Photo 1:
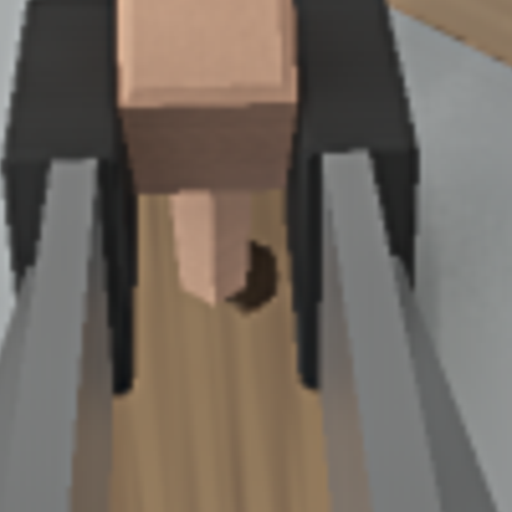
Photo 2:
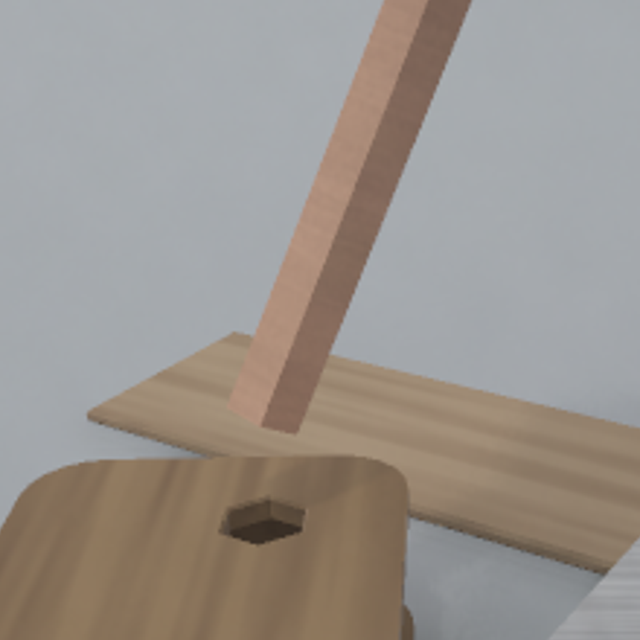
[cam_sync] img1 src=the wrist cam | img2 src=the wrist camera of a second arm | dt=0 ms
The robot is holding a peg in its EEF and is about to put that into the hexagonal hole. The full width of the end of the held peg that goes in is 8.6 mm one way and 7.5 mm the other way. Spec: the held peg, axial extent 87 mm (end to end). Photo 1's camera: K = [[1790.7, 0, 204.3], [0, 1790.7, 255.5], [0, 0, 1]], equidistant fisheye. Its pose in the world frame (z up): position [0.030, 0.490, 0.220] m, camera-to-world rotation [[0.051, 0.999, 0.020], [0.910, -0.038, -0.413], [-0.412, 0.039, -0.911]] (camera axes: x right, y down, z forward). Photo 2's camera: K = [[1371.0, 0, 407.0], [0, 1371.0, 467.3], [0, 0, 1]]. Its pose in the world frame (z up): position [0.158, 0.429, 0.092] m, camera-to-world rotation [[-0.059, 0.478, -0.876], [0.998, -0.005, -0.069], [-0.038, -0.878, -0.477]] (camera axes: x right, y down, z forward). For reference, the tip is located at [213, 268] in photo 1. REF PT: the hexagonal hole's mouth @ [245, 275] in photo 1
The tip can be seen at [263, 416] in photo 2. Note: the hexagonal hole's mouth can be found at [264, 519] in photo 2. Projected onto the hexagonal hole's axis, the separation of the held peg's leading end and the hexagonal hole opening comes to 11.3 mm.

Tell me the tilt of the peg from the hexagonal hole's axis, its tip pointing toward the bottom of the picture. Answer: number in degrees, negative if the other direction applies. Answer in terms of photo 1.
11
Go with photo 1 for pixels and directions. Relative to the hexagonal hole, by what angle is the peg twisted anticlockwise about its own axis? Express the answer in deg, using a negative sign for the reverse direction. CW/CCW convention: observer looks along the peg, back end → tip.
0
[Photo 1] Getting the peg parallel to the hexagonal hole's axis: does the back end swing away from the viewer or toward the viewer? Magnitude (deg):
25° away
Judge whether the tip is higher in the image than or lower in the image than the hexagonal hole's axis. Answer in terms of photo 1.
Higher
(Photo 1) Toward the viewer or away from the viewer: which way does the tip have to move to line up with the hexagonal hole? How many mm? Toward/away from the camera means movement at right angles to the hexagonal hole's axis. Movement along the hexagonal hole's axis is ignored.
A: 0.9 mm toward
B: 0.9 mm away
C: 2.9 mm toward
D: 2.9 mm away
B
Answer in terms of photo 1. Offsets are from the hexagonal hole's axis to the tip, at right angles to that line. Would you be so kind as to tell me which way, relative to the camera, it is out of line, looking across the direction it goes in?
Toward the camera
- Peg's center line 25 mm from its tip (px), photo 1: [211, 220]
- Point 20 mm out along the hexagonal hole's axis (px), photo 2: [245, 341]
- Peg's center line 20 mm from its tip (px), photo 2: [337, 230]
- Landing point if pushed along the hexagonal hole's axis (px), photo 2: [273, 512]
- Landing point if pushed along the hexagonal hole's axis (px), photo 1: [251, 264]
